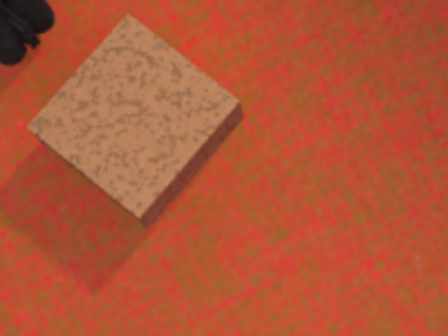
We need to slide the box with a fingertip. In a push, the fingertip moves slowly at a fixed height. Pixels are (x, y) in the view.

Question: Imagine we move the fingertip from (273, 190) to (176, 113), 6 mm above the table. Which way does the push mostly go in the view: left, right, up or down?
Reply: left

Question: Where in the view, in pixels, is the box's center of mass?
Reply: (138, 122)

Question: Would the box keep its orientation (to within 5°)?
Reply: No
